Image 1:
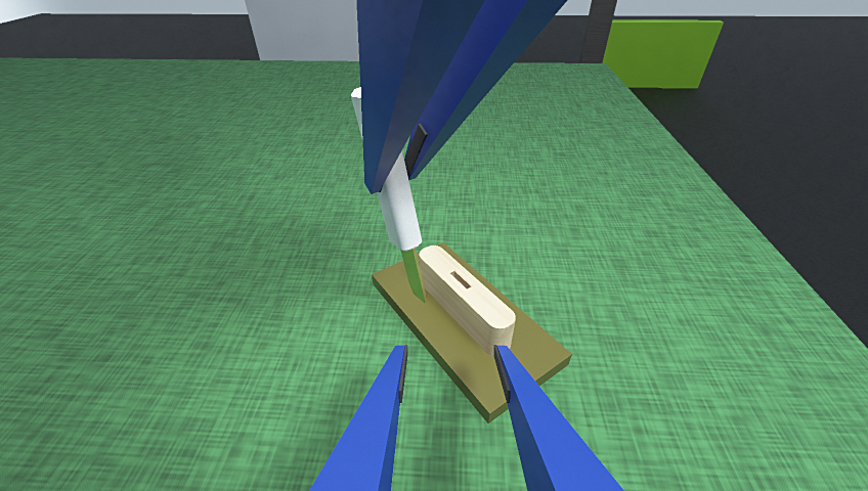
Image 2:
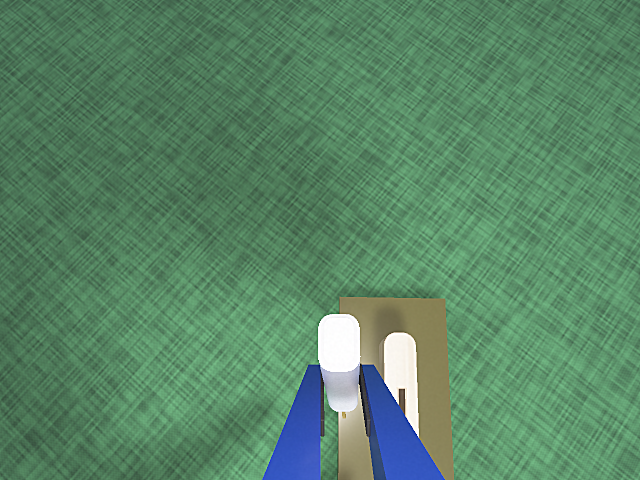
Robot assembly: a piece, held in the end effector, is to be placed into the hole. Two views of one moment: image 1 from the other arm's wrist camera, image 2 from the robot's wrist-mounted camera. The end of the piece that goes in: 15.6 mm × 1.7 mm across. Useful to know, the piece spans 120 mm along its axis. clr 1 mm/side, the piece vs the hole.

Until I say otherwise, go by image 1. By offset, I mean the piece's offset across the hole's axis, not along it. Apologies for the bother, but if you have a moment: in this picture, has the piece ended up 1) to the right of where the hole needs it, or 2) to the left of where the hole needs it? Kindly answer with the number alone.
2
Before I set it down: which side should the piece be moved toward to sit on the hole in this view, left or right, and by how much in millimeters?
Right, 24.8 millimeters
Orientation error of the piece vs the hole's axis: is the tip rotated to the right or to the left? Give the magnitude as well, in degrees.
9.5° right
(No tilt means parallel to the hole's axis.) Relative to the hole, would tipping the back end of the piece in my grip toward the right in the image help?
Yes
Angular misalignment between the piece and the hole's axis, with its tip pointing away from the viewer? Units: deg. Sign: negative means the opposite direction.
-7.3
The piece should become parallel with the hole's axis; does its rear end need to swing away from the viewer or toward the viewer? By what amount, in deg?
7.3° toward
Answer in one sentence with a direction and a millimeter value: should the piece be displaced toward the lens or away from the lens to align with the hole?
It should be displaced 18.4 mm away from the lens.
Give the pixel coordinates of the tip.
(419, 298)
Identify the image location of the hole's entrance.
(460, 278)
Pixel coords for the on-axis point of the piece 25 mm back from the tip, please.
(411, 264)
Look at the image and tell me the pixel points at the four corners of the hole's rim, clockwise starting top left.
(449, 272), (454, 269), (471, 285), (466, 288)
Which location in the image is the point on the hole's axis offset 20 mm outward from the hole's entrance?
(461, 254)
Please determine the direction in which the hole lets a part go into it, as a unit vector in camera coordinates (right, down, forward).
[0.01, 0.77, 0.63]
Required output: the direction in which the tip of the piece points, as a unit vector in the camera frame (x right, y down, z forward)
[0.17, 0.84, 0.52]
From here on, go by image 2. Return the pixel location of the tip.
(344, 405)
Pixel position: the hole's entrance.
(402, 405)
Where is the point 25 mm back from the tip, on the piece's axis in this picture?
(343, 396)
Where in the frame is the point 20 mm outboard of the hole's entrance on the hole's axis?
(408, 407)
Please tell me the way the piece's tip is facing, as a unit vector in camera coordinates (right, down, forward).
[0.06, 0.46, 0.89]
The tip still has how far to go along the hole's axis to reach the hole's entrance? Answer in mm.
1.5 mm
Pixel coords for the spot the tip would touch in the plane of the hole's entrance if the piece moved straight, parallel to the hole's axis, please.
(343, 405)
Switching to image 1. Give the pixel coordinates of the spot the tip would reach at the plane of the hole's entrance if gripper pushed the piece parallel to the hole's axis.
(419, 300)
